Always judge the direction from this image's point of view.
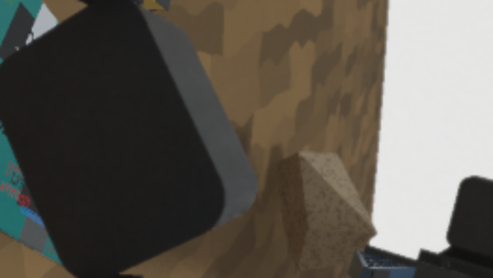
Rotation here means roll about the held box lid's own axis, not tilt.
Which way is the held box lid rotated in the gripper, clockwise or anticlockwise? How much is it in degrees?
anticlockwise, 26°
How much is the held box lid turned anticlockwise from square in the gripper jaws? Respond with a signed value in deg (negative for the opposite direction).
26
